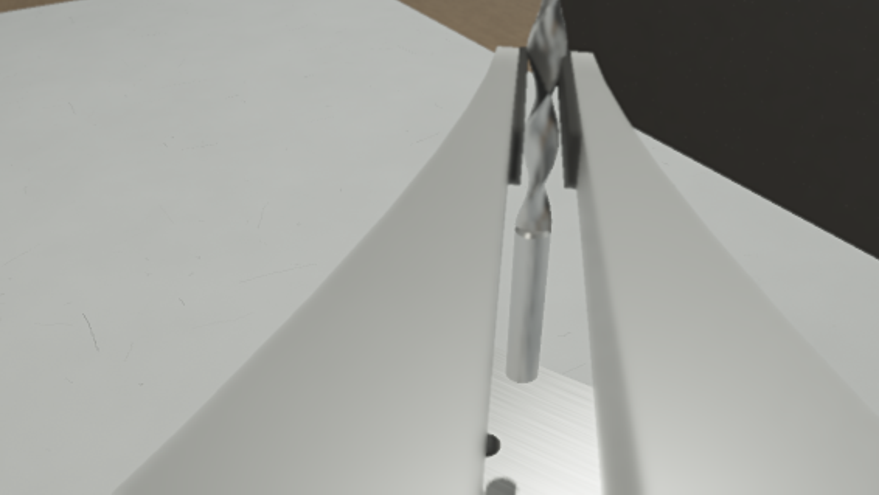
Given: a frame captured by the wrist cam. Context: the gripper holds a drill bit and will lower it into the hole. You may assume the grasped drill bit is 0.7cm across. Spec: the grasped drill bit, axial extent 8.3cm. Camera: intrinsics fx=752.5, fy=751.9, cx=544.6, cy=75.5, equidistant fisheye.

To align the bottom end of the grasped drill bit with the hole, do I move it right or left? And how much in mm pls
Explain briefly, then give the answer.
Lower end at (521, 375), hole at (483, 445)
Gap along the axis ≈ 23.4 mm
Pushed straight in, it lands at (519, 446)
Its miss has a component of 36.5 px right
Scale that way ≈ 4.3 px/mm
Offset = 36.5 / 4.3 = 8.5 mm
So: Left, 8.5 mm

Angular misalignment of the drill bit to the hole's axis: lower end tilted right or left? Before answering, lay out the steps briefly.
Lower end at (521, 375)
50 mm back along its center line: (537, 166)
If it were straight, that would be at (526, 171)
The difference has a component of 11.4 px right
At about 5.47 px/mm, that's 11.4 / 5.47 = 2.1 mm
Its upper end leans asin(2.1 / 50) = 2° that way, so its lower end points left
So: Left

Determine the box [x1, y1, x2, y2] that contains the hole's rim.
[465, 432, 501, 457]

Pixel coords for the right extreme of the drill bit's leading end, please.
(534, 375)

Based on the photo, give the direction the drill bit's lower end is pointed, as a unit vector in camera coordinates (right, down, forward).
[-0.07, 0.95, 0.30]

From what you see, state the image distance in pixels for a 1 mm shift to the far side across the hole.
3.1

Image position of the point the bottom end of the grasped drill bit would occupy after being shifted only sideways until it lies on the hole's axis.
(481, 374)
